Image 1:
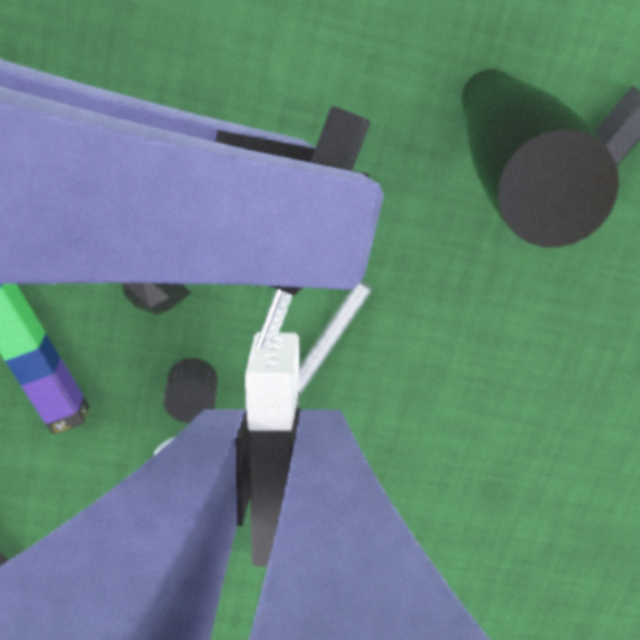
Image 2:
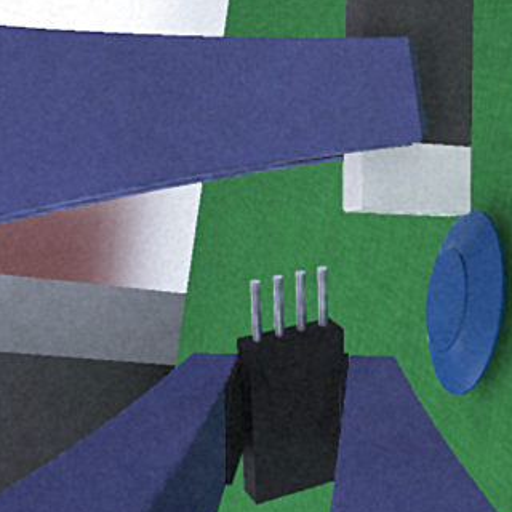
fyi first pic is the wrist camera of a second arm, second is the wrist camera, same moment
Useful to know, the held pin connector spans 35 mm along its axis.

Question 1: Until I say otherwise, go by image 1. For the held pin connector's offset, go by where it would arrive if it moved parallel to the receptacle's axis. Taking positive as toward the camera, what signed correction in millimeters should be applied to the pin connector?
-18 mm

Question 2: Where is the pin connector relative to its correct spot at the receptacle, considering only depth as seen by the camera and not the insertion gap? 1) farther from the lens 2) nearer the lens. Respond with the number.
2

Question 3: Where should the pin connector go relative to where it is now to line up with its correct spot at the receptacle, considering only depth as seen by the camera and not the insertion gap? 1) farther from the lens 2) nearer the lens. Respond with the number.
1

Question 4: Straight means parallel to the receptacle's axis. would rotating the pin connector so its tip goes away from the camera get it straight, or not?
yes

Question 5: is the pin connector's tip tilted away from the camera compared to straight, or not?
no

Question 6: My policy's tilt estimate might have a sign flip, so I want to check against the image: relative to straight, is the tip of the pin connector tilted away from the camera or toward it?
The tip is tilted toward the camera.

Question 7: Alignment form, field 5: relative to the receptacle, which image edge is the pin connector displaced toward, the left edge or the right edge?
Left edge

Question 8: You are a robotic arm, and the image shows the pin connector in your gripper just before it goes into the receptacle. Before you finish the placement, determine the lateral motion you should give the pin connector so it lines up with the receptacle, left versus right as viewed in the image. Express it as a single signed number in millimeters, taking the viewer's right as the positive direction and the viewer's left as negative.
+1 mm

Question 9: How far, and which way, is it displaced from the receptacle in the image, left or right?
1 mm left

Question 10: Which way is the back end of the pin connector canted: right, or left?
It's canted right.

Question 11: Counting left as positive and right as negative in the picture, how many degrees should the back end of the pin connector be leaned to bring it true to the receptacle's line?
21°
